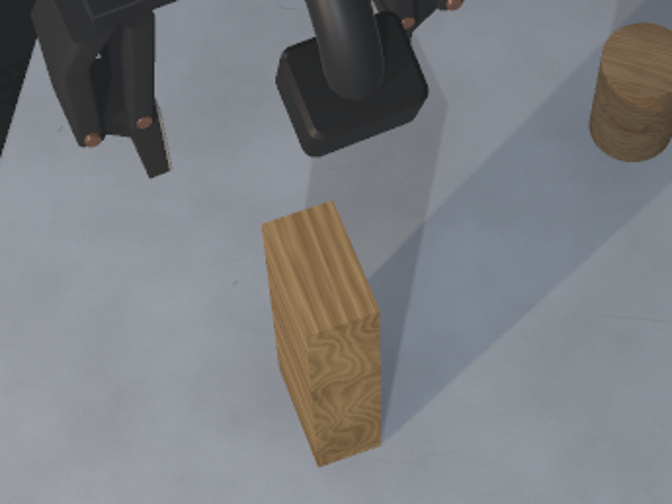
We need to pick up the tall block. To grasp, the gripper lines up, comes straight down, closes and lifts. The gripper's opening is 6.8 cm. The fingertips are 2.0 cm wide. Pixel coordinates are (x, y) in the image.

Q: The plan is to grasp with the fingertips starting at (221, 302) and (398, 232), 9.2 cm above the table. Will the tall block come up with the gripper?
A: Yes.
